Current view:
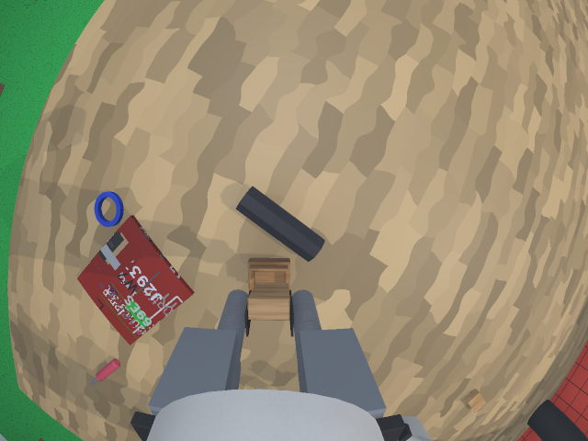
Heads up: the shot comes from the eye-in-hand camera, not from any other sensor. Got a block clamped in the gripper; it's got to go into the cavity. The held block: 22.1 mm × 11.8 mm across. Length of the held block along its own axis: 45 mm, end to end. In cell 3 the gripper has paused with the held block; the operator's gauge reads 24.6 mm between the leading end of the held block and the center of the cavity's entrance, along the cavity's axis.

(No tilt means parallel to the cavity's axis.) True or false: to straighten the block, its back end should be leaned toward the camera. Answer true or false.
false
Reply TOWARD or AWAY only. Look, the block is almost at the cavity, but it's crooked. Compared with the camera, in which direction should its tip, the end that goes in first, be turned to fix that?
TOWARD
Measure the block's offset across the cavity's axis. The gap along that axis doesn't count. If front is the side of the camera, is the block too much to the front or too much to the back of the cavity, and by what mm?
Too much to the front, 2 mm.
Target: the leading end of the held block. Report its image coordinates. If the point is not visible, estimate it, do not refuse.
(272, 291)
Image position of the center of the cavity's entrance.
(268, 281)
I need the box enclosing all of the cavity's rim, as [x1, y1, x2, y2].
[253, 273, 283, 289]
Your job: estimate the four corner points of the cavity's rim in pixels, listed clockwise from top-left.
(253, 273), (283, 273), (283, 289), (253, 288)
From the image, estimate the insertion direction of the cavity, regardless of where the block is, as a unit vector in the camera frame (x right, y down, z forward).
[-0.04, -0.13, 0.99]
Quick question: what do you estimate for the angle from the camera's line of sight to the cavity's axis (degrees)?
20
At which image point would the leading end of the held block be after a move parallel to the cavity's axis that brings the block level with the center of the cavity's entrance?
(273, 279)
